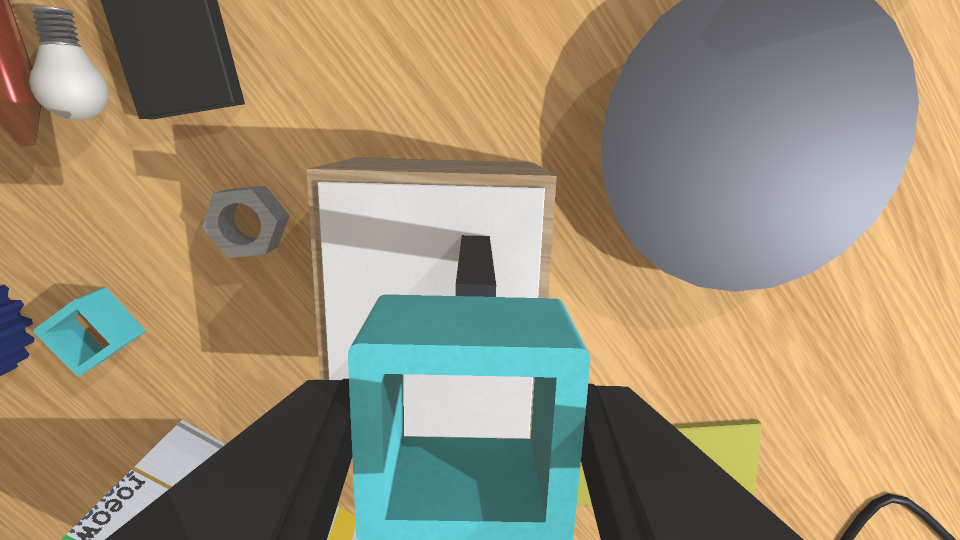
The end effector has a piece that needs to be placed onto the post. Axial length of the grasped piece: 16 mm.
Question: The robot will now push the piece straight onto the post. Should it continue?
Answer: Yes. It's lined up and straight, so guide it straight on.
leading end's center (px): (468, 380)
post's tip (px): (475, 303)
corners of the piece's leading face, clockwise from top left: (376, 293), (564, 297), (552, 459), (381, 456)
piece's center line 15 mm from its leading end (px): (467, 445)
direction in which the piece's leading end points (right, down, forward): [-0.01, -0.27, 0.96]
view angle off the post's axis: 19°
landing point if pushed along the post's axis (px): (470, 303)
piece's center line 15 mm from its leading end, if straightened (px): (467, 445)
